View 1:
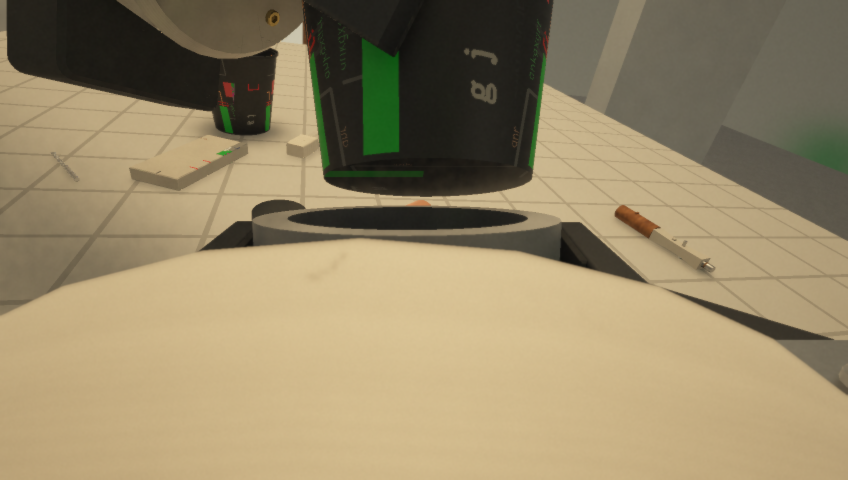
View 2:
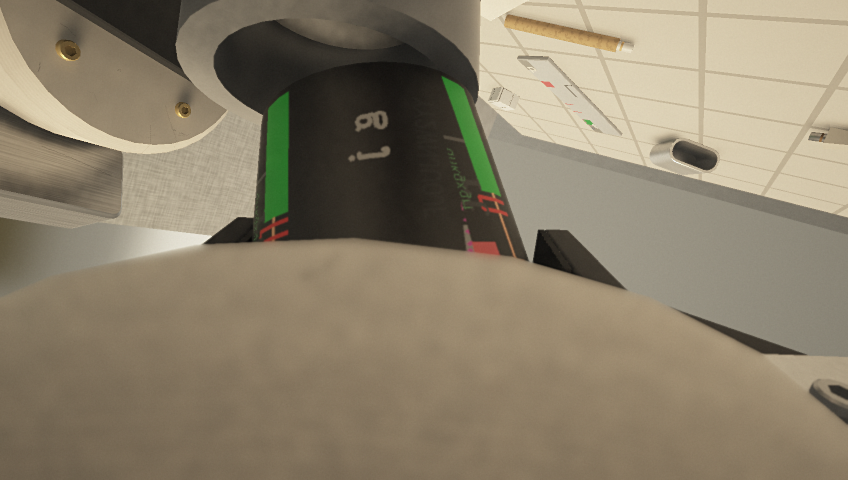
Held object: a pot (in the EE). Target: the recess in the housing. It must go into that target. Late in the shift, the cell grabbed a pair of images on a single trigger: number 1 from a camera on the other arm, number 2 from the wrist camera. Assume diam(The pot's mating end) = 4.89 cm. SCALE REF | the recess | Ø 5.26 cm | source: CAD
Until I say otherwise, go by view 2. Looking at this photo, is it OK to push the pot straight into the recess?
Not yet. Swing the pot's back end 10° to the left and 6° away from the viewer, pivoting on its leading end. Shift the pot 8.4 mm to the left. Then guide it straight in.
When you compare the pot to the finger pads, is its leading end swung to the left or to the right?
Left
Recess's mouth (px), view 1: (408,215)
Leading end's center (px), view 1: (427,182)
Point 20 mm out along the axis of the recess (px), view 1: (408,124)
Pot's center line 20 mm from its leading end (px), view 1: (427,100)
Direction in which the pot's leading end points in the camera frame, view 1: [0.00, 1.00, -0.04]
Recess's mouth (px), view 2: (337,93)
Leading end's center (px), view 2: (371,127)
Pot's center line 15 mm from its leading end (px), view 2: (379,187)
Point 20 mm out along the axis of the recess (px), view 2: (331,175)
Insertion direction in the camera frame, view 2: [0.04, -0.99, 0.15]
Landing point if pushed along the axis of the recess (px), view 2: (373,98)
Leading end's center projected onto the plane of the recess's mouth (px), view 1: (427,212)
